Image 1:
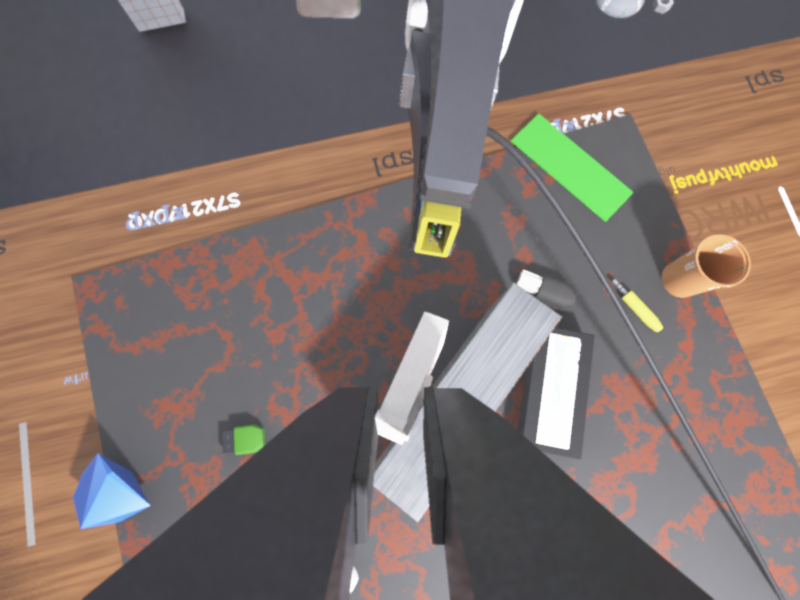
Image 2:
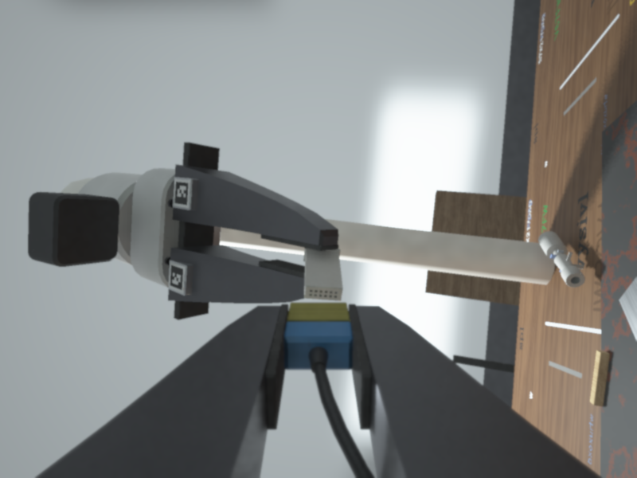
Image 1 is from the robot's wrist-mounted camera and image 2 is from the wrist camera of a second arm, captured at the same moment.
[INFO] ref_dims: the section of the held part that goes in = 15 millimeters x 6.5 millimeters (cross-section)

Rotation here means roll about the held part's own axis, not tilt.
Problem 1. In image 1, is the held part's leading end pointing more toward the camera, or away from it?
away
